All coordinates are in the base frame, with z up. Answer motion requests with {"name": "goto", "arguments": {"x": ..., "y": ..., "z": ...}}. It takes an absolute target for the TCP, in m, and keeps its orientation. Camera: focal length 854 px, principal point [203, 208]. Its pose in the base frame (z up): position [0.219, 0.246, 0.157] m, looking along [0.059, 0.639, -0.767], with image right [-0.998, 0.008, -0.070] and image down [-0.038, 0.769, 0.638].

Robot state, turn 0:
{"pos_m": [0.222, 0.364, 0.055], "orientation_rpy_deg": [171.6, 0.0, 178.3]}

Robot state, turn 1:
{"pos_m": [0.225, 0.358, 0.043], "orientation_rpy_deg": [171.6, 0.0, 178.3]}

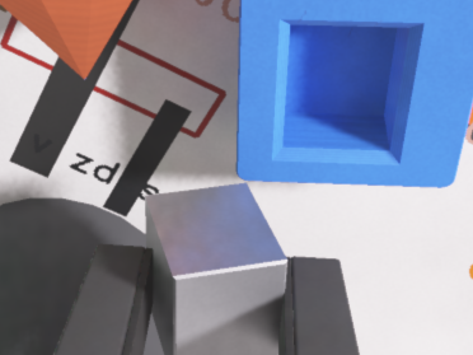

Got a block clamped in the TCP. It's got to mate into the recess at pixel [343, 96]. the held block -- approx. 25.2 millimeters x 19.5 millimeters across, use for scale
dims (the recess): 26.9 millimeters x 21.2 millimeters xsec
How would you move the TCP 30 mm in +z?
{"name": "goto", "arguments": {"x": 0.225, "y": 0.358, "z": 0.073}}
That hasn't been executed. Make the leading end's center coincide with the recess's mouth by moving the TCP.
{"name": "goto", "arguments": {"x": 0.198, "y": 0.333, "z": 0.029}}
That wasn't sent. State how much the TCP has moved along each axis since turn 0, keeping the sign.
[0.003, -0.006, -0.012]
